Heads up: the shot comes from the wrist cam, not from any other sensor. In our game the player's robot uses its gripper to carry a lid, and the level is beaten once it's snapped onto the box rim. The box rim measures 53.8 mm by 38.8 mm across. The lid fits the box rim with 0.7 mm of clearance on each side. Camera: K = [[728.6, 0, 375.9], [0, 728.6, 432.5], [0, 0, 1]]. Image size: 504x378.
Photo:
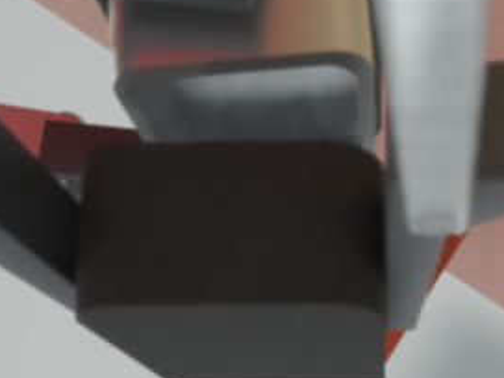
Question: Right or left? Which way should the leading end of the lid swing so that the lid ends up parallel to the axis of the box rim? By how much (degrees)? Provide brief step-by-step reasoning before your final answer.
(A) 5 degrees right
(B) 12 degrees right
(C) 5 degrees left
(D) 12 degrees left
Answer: Leading end at (259, 227)
20 mm back along its center line: (257, 337)
If it were straight, that would be at (266, 336)
The difference has a component of 9.2 px left
At about 5.78 px/mm, that's 9.2 / 5.78 = 1.6 mm
Its rear end leans asin(1.6 / 20) = 5° that way, so its leading end points right
=> C
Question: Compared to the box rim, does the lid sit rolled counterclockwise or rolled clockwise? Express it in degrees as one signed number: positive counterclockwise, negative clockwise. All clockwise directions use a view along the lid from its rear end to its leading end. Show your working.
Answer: Across its leading end, its midline runs from (134, 228) to (384, 226)
Matched to the box rim, that would run from (134, 228) to (384, 226)
So it's rolled about 0°
=> 0
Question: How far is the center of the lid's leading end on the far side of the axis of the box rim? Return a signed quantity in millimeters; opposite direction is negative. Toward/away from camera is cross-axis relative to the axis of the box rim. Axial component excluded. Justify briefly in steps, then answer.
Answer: Leading end at (259, 227), box rim at (267, 155)
Gap along the axis ≈ 12.3 mm
Pushed straight on, it lands at (254, 162)
Its miss has a component of 6.7 px away from the camera
Scale that way ≈ 2.86 px/mm
Offset = 6.7 / 2.86 = 2.3 mm
=> 2.3
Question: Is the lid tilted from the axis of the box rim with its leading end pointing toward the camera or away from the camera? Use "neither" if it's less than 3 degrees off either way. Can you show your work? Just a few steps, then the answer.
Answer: If it were straight, the lid would be seen about 66° from end-on
It's seen about 67° from end-on
Its rear end leans 67 - 66 = 1° away from the camera, so its leading end points toward the camera
=> neither
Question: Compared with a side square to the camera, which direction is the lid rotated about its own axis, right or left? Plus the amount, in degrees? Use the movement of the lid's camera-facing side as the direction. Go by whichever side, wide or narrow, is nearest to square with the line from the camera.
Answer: left, 10 degrees
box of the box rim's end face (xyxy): [100, 47, 376, 227]
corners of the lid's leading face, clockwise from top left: (61, 141), (385, 138), (384, 282), (180, 283)
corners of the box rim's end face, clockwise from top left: (100, 70), (373, 47), (376, 211), (196, 227)
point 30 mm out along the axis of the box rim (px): (278, 318)
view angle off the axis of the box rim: 61 degrees
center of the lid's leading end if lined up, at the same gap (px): (271, 221)
